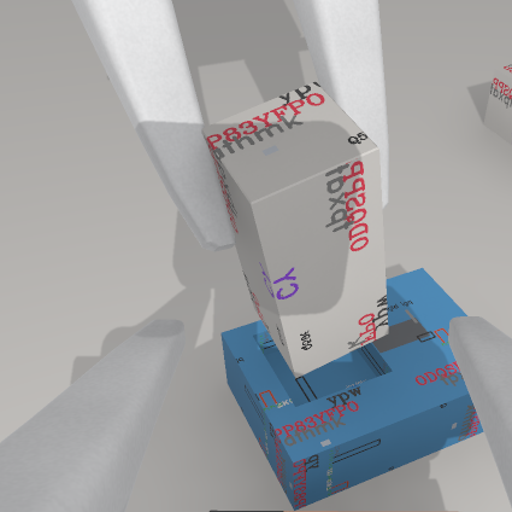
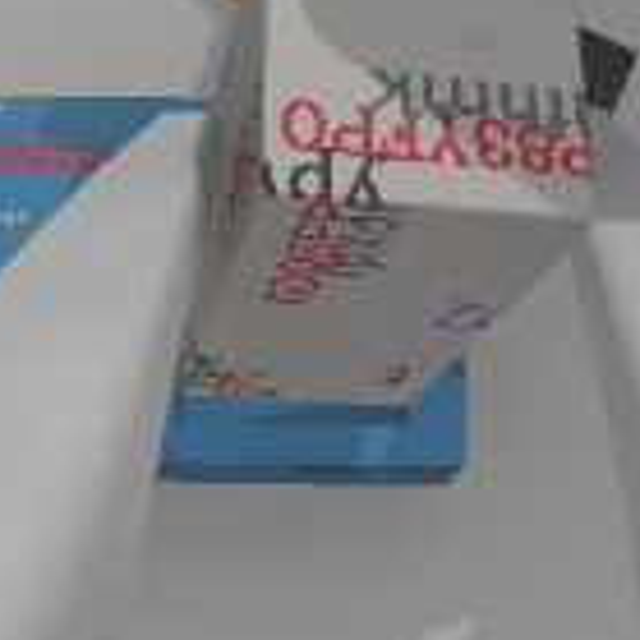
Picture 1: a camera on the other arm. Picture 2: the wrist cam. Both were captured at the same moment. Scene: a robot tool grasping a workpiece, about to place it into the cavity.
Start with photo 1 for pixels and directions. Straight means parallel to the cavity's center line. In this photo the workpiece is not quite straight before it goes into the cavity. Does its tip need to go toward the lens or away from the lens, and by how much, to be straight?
Toward the lens, 9°
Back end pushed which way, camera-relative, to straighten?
Away from the camera.
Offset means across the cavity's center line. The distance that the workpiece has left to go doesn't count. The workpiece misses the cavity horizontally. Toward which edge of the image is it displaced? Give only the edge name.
left
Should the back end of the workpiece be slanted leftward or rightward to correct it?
It should be slanted rightward.
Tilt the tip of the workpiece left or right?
Left
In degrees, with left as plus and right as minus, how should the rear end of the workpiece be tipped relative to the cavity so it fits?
-7°
